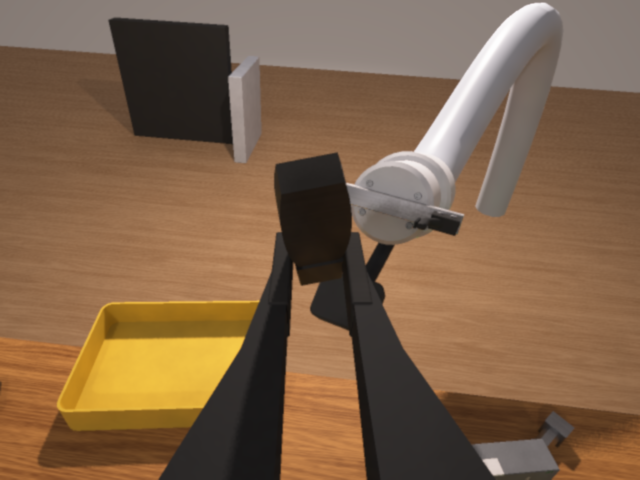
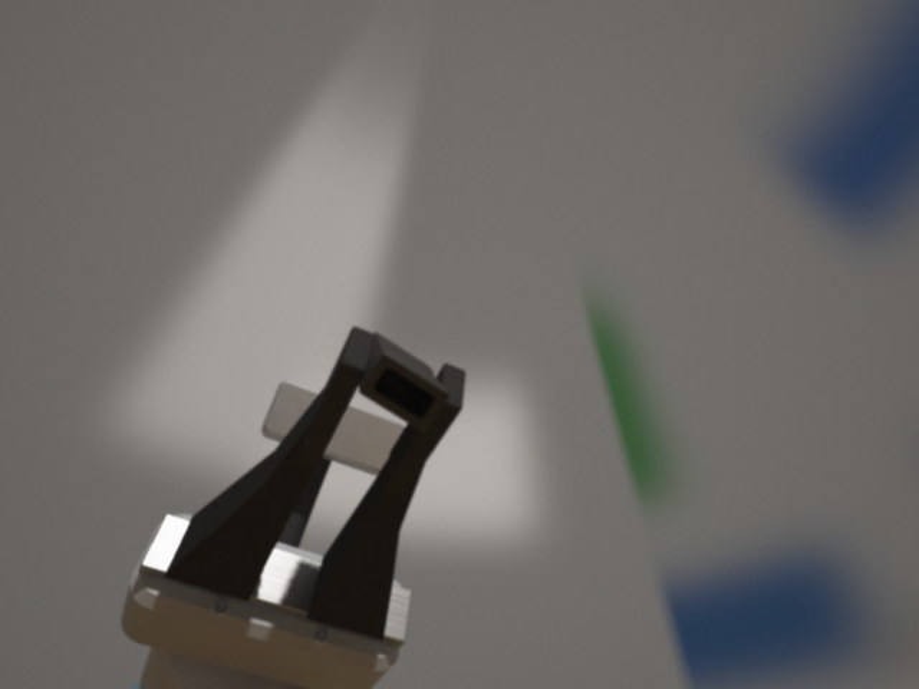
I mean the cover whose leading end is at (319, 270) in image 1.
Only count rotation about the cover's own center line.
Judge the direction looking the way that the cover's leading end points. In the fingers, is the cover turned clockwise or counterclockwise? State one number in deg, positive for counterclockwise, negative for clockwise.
+11
